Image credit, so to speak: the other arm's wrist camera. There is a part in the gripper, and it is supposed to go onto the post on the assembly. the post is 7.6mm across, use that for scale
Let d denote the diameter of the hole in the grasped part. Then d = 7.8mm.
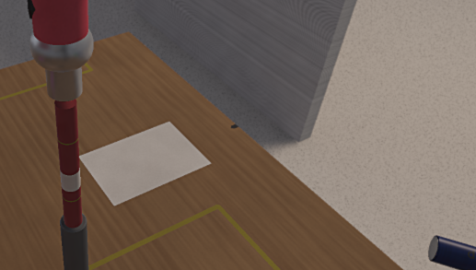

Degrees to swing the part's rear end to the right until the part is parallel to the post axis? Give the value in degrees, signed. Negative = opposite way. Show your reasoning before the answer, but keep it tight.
Leading end at x=64, y=91
30 mm back along its center line: x=59, y=11
If it were straight, that would be at x=59, y=11
The difference has a component of 0.0 px to the right
At about 3.36 px/mm, that's 0.0 / 3.36 = 0.0 mm
Its rear end leans asin(0.0 / 30) = 0° that way
So: 0
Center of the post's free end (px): x=65, y=102
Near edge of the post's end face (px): x=66, y=109
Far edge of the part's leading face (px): x=64, y=81
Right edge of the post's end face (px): x=76, y=101
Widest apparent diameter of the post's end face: 22 px
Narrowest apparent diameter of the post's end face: 14 px
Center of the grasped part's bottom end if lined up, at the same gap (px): x=64, y=91
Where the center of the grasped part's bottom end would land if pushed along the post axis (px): x=65, y=102
